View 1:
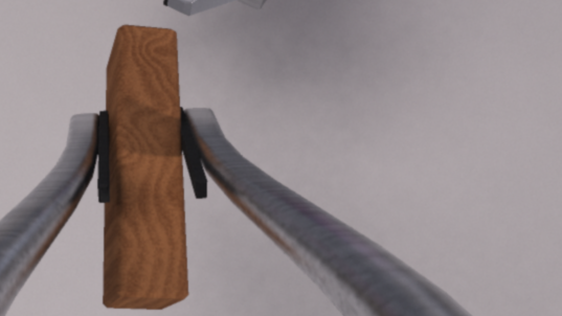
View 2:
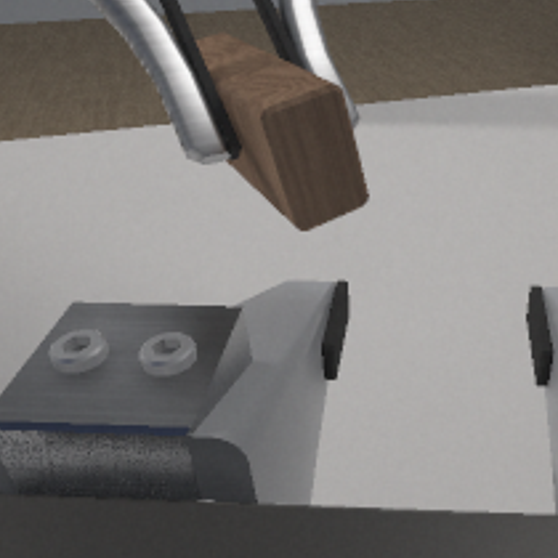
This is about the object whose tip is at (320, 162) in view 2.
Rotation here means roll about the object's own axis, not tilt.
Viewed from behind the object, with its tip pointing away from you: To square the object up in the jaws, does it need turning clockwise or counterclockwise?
Counterclockwise

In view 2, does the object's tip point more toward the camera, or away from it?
Toward

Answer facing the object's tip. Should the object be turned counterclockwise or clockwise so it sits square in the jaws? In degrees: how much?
Clockwise, 10.4 deg

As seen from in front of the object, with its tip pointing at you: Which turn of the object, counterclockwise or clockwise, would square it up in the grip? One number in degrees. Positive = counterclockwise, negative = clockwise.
-10.4
